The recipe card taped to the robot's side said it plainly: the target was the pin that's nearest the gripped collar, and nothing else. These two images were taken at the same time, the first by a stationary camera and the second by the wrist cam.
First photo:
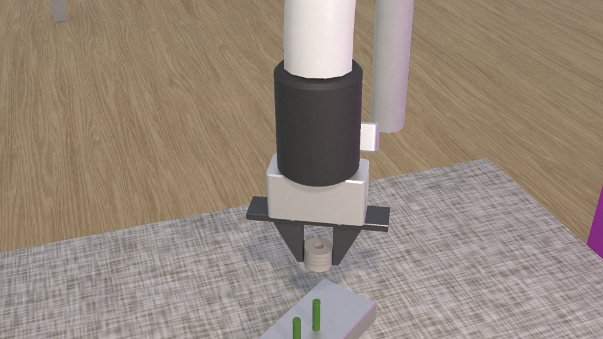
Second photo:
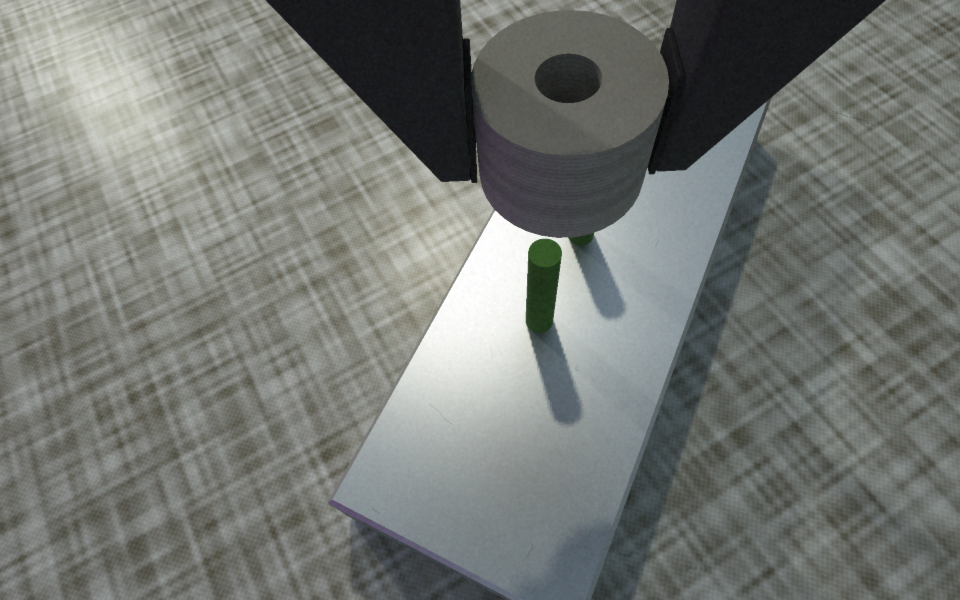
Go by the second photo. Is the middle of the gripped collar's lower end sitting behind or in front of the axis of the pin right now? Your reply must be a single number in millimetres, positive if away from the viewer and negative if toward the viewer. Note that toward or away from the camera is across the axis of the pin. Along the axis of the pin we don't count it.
-7

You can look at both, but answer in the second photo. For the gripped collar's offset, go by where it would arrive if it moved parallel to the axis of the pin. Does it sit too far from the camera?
No.

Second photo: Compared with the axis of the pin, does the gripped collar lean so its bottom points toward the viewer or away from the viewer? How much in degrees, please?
1° away

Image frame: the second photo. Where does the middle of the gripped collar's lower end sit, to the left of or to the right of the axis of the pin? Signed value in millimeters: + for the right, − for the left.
+1

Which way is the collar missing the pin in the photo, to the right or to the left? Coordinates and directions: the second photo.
It's missing it to the right.
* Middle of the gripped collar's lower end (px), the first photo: (318, 263)
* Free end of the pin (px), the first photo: (316, 301)
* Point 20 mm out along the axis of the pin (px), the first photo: (316, 282)
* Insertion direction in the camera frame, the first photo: [0.00, 0.85, 0.52]
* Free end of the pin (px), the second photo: (545, 252)
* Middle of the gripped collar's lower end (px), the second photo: (560, 169)
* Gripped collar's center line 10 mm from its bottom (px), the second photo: (564, 118)
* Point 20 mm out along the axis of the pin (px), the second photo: (550, 186)
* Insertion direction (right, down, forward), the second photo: [0.05, 0.46, 0.88]
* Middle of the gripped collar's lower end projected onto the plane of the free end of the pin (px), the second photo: (548, 286)
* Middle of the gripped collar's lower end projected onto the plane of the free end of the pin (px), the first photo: (317, 295)
